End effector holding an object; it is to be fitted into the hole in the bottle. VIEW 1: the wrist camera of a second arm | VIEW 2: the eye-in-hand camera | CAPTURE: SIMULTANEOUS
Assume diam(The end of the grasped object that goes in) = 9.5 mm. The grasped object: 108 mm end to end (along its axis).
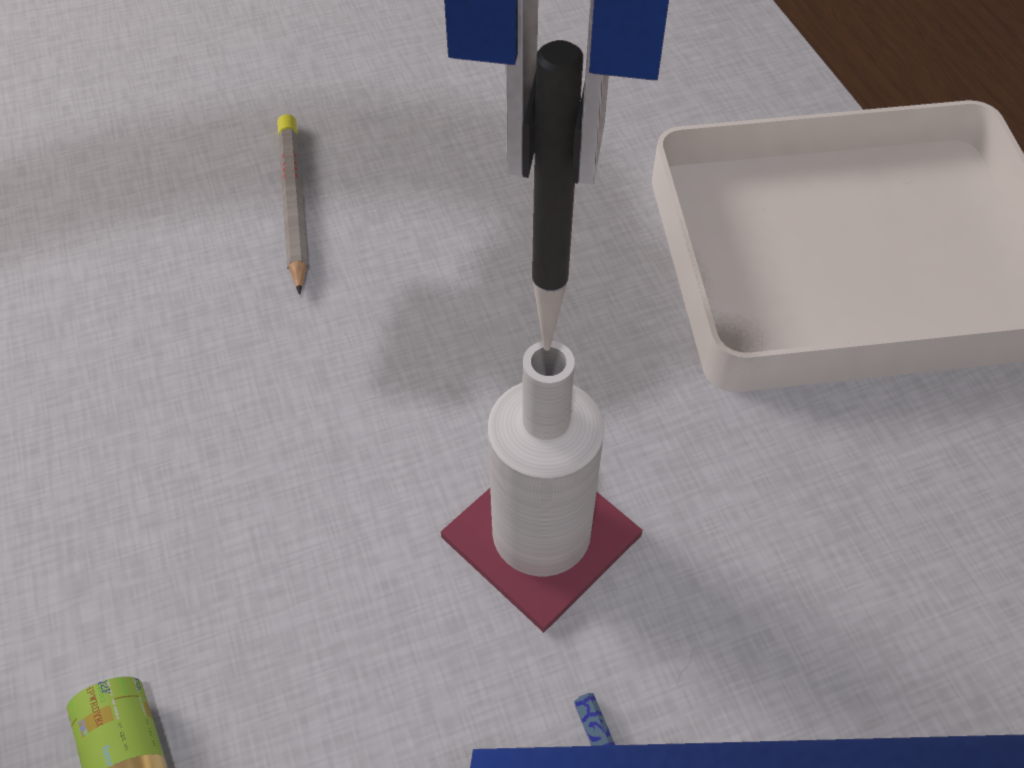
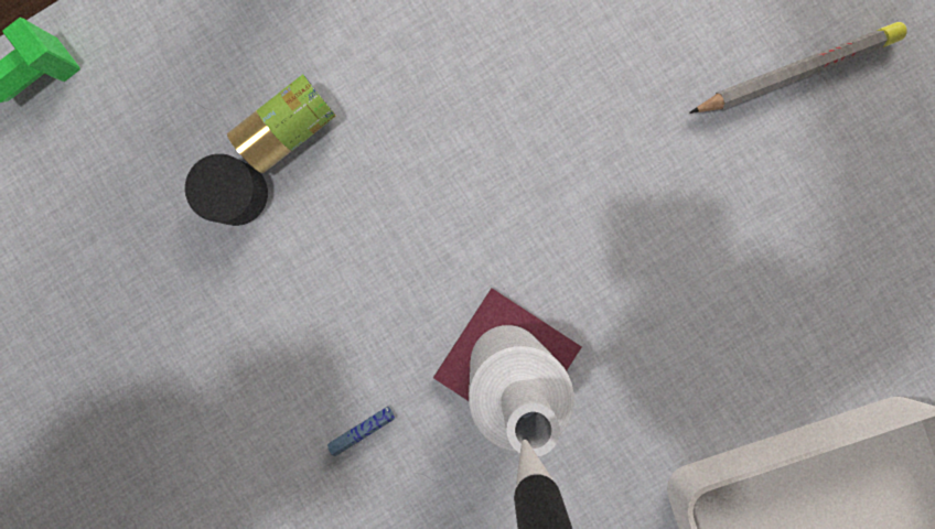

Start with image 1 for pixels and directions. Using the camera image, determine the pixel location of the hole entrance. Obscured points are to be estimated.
(548, 361)
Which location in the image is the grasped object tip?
(547, 347)
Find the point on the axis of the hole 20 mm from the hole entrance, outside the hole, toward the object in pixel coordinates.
(550, 321)
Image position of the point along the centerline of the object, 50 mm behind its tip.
(552, 235)
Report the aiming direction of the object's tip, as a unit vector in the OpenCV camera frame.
[0.00, 0.54, 0.84]
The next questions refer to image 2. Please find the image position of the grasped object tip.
(524, 443)
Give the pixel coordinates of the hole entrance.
(533, 430)
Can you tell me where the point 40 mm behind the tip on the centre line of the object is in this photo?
(540, 512)
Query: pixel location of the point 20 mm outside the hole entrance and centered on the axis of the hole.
(542, 453)
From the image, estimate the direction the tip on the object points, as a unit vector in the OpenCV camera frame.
[0.04, 0.02, 1.00]
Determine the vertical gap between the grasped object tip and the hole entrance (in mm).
12.1 mm
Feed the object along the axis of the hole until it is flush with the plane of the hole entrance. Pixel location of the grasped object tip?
(520, 429)
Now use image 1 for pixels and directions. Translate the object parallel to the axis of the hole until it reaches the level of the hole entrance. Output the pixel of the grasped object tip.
(546, 371)
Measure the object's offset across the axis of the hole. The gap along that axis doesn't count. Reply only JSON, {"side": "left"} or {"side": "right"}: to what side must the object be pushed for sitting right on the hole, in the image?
{"side": "right"}
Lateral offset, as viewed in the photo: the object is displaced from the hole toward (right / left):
Left
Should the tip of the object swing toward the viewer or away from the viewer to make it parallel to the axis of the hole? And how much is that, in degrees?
toward, 1.3°
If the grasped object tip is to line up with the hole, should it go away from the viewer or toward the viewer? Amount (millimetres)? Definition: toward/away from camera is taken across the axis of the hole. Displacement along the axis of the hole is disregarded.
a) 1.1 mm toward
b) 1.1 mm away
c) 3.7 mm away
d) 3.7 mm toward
c
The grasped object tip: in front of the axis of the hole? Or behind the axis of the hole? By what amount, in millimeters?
in front, 3.7 mm
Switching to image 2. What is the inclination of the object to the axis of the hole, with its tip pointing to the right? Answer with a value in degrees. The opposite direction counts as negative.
1.3
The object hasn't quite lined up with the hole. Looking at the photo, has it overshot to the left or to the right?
It has overshot to the left.
